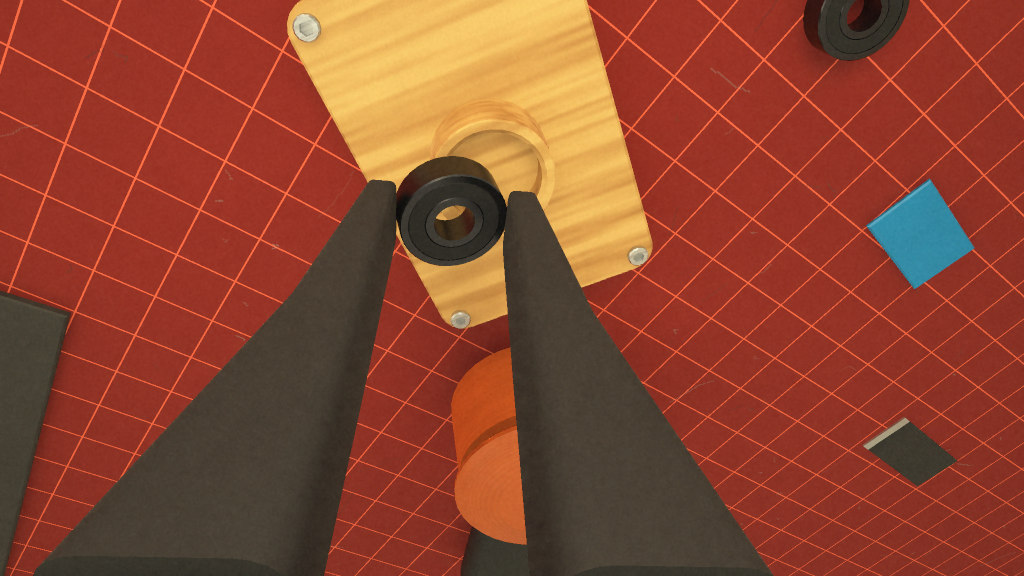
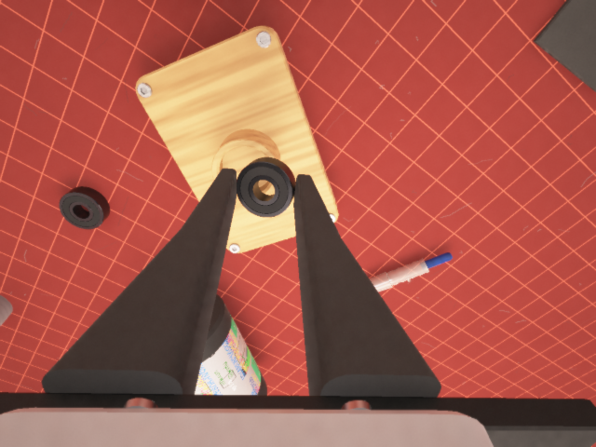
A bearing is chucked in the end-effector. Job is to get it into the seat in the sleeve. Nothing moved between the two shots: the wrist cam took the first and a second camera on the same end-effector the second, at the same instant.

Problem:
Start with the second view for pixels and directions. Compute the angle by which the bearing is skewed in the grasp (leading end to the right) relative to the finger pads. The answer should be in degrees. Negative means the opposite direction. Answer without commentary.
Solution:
13.6
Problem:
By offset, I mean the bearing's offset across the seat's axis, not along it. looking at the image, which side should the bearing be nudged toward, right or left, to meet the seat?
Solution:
left
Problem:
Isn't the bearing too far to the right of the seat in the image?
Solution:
Yes
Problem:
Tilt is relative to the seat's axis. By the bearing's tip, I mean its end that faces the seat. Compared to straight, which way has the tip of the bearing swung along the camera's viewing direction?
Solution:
Away from the camera
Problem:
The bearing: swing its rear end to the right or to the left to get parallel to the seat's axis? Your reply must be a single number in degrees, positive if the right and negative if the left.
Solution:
11.4
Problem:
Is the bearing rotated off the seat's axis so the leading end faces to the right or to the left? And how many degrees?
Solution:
Right, 11.4°
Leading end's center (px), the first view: (447, 203)
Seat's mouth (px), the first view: (493, 181)
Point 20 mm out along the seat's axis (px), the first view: (500, 219)
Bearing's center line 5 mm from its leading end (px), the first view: (451, 215)
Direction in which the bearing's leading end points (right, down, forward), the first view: [-0.27, -0.63, 0.73]
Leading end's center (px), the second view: (268, 184)
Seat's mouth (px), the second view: (245, 172)
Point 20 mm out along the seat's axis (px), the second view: (239, 191)
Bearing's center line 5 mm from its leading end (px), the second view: (265, 188)
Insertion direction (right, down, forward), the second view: [0.00, -0.52, 0.85]
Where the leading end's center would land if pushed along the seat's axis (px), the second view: (270, 173)
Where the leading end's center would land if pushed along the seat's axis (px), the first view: (446, 181)
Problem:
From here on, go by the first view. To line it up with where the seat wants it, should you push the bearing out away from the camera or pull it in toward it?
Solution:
Push out
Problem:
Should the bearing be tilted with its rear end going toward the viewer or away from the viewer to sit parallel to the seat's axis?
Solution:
Toward
